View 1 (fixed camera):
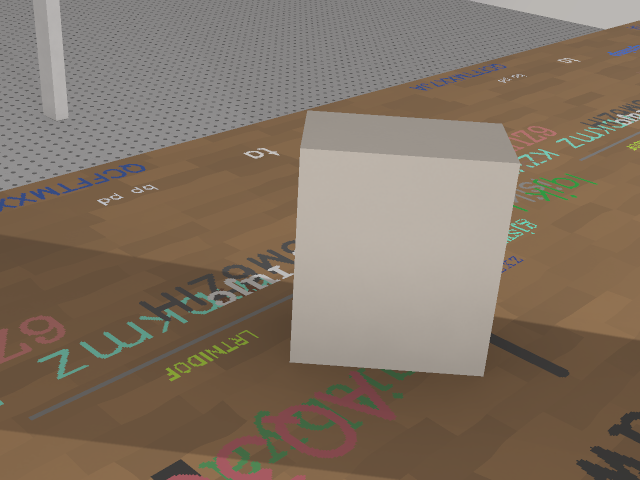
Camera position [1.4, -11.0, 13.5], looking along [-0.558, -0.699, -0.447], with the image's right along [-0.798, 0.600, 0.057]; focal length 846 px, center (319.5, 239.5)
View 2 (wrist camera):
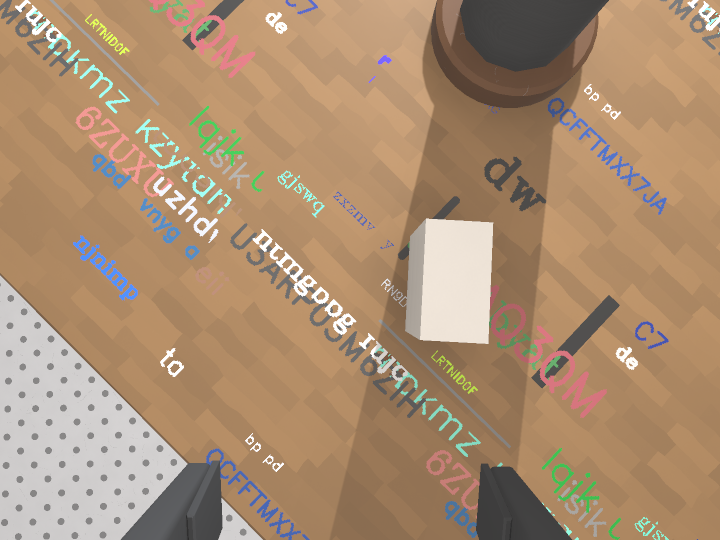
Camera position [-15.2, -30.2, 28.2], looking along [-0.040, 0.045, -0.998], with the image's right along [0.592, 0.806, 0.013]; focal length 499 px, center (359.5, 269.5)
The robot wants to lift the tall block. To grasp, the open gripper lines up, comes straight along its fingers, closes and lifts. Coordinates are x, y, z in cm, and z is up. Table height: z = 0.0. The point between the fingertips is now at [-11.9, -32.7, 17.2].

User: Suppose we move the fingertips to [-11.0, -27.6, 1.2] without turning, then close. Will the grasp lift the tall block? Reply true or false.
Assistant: true

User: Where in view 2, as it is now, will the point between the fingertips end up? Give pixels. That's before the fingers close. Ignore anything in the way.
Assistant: [439, 334]

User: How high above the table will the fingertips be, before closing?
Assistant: 1.2 cm
